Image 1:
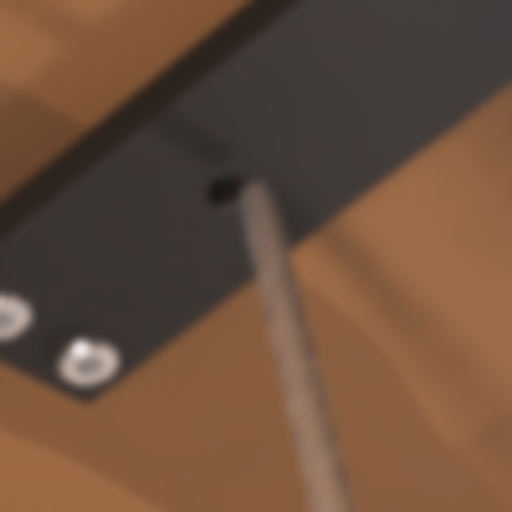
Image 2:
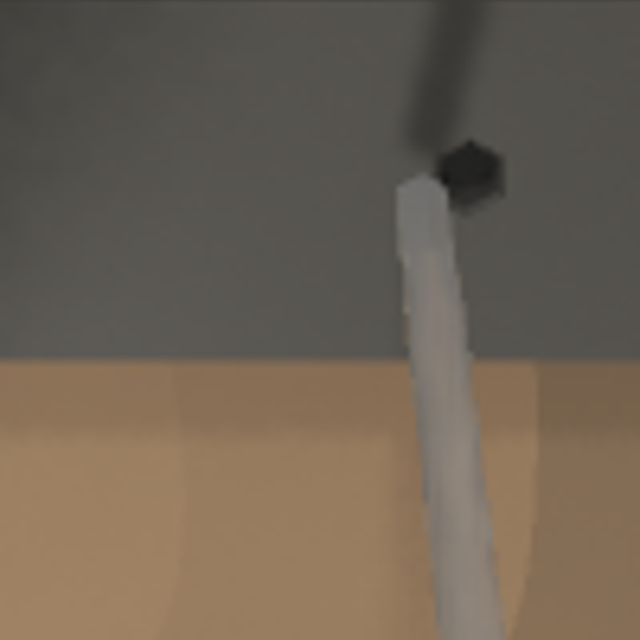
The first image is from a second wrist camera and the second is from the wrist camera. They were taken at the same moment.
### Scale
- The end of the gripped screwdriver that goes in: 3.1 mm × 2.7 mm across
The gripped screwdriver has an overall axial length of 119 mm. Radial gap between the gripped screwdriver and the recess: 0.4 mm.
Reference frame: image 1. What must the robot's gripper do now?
Shift the gripped screwdriver 0.0024 m to the left and 0.0017 m further from the camera. Then guide it straight in.
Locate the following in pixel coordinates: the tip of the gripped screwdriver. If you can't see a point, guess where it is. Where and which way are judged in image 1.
[255, 193]
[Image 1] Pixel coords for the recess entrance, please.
[227, 193]
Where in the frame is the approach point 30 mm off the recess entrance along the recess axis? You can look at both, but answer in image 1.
[285, 467]
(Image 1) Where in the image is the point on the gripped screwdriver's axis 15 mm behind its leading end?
[287, 321]
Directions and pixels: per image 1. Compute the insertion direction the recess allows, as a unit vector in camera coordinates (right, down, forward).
[-0.29, -0.61, 0.74]
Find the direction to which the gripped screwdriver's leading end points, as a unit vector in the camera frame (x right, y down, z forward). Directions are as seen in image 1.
[-0.30, -0.61, 0.73]
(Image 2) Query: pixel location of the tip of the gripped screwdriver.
[421, 199]
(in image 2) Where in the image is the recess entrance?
[469, 177]
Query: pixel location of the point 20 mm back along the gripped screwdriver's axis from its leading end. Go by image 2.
[440, 365]
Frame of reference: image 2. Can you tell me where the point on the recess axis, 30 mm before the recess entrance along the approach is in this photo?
[508, 439]
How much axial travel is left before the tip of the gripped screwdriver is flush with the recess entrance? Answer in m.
0.0026 m
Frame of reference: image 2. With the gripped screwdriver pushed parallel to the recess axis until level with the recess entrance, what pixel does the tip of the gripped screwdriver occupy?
[418, 179]
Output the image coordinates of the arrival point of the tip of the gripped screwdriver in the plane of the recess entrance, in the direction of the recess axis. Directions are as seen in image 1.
[251, 174]
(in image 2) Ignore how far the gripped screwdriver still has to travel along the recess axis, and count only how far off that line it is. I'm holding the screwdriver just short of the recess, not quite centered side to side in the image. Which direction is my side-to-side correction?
Rightward.
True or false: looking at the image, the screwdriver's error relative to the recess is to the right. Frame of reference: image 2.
False
